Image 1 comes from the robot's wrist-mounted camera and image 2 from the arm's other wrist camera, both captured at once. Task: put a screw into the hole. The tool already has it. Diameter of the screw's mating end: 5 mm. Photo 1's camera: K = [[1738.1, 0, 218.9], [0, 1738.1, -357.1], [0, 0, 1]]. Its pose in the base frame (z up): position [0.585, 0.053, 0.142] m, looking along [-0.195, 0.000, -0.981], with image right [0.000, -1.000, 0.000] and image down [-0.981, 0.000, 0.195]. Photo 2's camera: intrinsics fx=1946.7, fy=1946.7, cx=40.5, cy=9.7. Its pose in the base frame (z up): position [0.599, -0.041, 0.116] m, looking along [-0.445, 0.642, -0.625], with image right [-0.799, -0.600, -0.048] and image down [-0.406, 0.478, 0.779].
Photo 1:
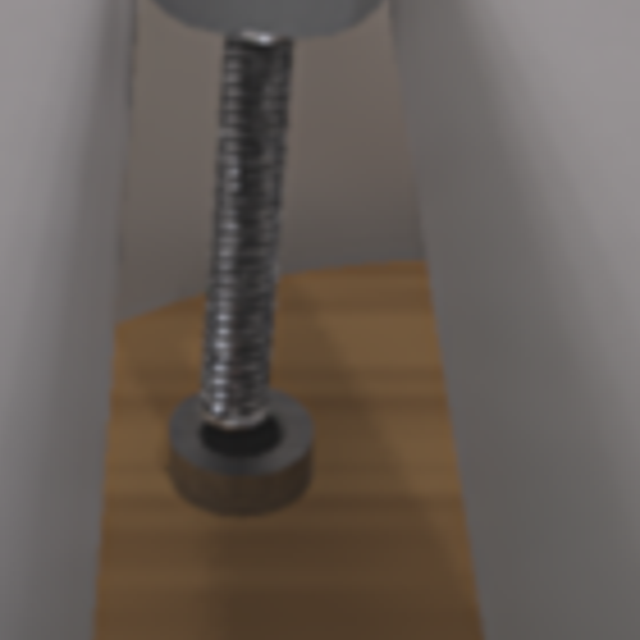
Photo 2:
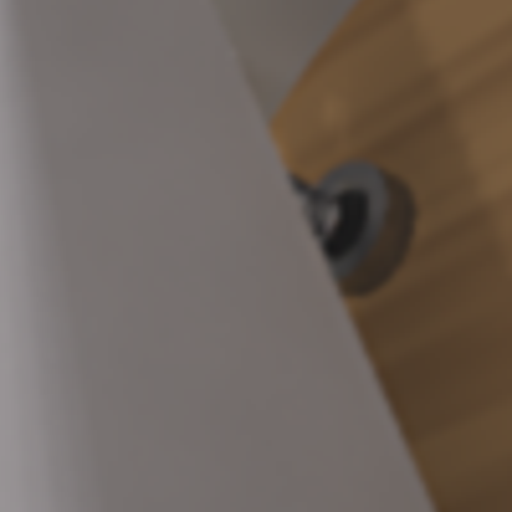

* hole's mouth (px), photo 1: (240, 427)
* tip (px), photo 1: (233, 408)
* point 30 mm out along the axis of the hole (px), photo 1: (241, 30)
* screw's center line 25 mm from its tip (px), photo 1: (256, 74)
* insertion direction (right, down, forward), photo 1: [0.00, 0.98, 0.20]
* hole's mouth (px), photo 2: (339, 221)
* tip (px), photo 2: (315, 223)
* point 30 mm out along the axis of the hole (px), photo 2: (32, 71)
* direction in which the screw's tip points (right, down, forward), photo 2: [0.76, 0.44, 0.48]
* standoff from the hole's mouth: 2 mm
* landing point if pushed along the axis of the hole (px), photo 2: (334, 232)
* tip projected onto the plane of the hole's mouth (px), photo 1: (233, 434)
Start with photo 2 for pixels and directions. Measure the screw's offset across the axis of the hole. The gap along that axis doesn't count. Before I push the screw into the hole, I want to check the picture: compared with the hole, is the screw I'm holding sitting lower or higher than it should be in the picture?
lower
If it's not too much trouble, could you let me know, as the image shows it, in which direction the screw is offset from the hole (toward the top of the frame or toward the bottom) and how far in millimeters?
Toward the bottom of the frame, 1 mm
